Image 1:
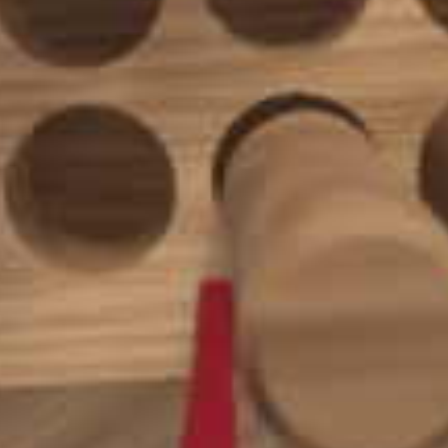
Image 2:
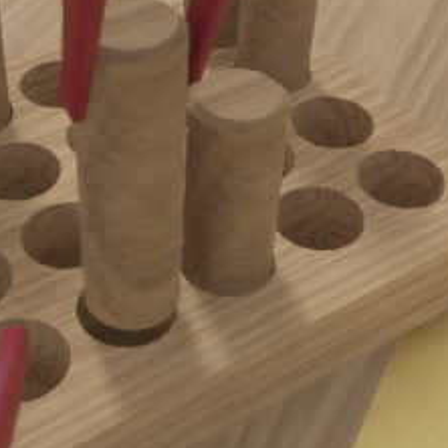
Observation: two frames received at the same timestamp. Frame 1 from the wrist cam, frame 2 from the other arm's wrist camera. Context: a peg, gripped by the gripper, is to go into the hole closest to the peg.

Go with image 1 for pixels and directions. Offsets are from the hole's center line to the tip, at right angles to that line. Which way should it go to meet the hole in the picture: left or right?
Left
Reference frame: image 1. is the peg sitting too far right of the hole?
yes
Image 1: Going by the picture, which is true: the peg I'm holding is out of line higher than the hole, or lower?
lower
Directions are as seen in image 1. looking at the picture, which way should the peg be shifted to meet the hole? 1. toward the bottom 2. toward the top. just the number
2
